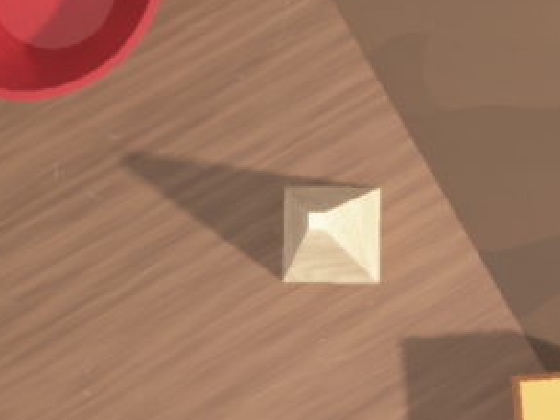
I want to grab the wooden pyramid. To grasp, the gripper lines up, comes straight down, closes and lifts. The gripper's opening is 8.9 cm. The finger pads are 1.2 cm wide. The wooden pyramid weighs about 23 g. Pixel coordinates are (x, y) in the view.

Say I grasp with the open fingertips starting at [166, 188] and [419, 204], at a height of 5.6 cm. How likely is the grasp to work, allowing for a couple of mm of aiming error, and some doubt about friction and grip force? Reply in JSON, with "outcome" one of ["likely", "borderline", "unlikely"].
{"outcome": "likely"}
